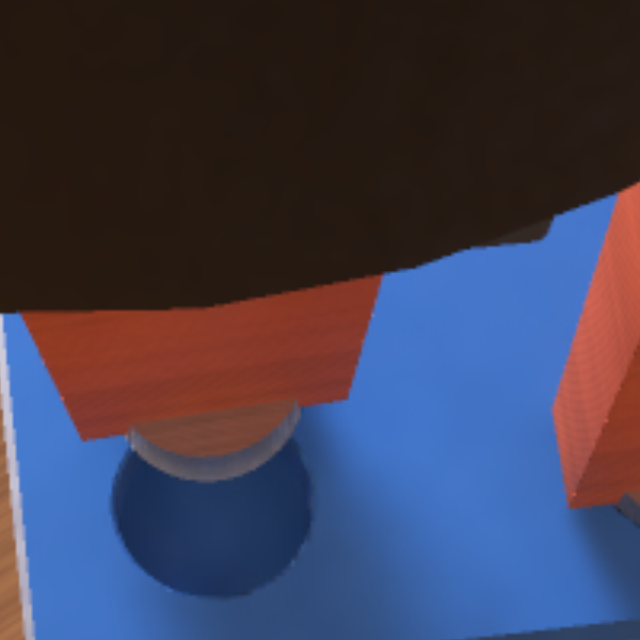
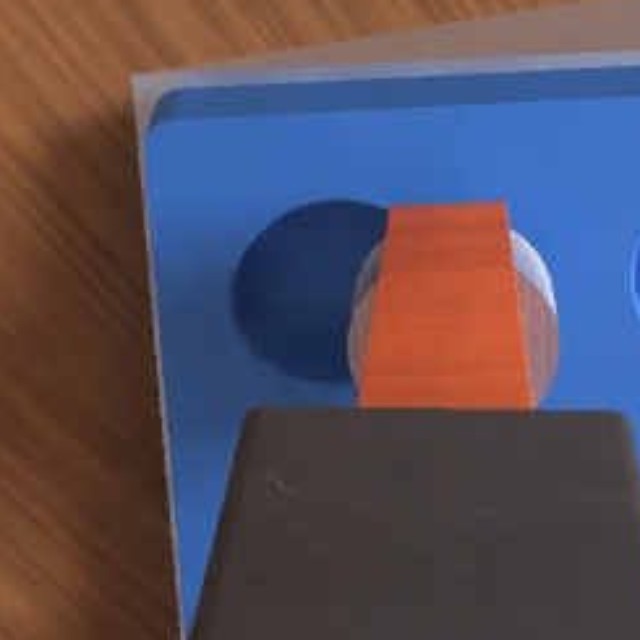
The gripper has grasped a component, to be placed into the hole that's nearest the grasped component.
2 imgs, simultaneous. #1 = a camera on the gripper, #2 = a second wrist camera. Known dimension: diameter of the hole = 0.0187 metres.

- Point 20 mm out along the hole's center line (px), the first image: (212, 416)
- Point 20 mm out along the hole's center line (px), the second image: (340, 415)
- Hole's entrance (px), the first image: (213, 501)
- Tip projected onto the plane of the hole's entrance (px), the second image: (452, 295)
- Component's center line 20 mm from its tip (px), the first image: (201, 313)
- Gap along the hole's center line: 1.0 mm
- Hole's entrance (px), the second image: (335, 296)
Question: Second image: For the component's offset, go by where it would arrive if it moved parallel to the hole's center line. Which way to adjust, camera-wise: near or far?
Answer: Near.
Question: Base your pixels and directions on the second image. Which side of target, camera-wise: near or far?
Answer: Far.
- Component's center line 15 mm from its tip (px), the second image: (453, 383)
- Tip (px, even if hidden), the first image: (208, 389)
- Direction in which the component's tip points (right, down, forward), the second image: [0.00, -0.27, 0.96]
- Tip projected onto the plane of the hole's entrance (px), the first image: (208, 393)
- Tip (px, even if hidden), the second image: (453, 300)
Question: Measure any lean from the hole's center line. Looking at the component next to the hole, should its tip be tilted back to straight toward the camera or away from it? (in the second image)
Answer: Its tip should be tilted back toward the camera.
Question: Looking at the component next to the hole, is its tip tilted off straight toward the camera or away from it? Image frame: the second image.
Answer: Its tip is tilted off away from the camera.
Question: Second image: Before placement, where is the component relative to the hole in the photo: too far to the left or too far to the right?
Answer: It's too far to the right.
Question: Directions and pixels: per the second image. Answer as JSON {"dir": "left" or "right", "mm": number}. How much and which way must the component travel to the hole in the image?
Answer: {"dir": "left", "mm": 10.7}
